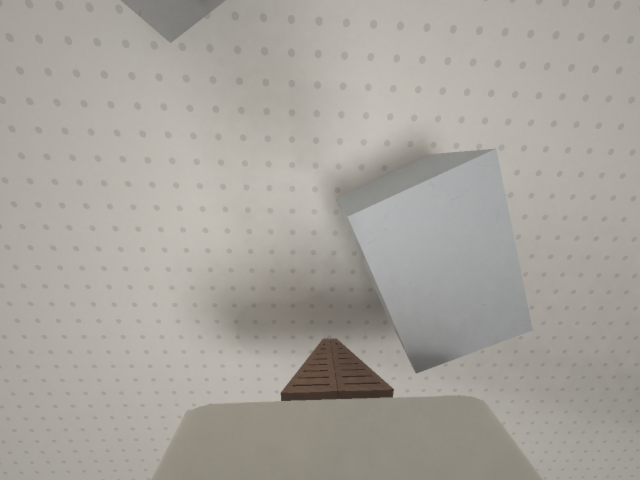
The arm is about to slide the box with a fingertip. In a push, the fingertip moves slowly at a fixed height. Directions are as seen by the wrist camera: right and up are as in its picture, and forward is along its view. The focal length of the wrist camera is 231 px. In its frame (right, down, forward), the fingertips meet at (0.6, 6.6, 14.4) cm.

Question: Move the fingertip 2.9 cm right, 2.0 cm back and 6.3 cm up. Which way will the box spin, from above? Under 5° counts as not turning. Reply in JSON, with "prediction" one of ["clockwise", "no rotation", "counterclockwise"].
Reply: {"prediction": "clockwise"}

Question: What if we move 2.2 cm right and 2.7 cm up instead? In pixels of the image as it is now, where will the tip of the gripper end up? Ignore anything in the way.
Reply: (365, 302)
